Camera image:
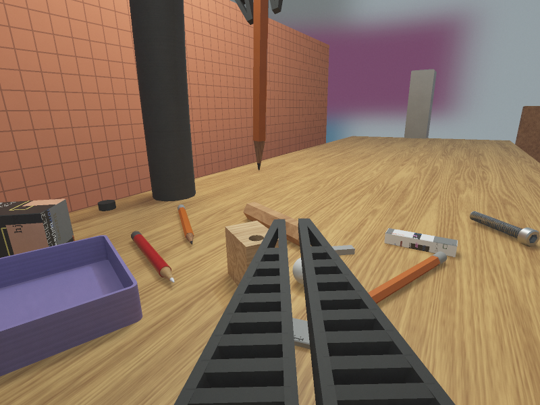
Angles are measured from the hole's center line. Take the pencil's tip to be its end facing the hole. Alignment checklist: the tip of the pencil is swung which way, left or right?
left
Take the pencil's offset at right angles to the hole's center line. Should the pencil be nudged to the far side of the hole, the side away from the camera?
No
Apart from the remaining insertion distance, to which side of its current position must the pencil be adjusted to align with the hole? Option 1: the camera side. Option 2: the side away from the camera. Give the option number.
1
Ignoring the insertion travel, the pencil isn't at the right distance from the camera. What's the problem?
It's too far from the camera.
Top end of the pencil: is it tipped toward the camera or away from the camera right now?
toward
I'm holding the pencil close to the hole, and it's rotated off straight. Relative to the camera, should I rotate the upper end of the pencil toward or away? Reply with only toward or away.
away
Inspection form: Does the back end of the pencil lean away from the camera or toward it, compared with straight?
The back end leans 8° toward the camera.
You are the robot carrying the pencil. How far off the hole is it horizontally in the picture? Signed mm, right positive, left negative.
+3.7 mm
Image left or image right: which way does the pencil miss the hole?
Image right
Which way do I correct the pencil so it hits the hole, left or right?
left
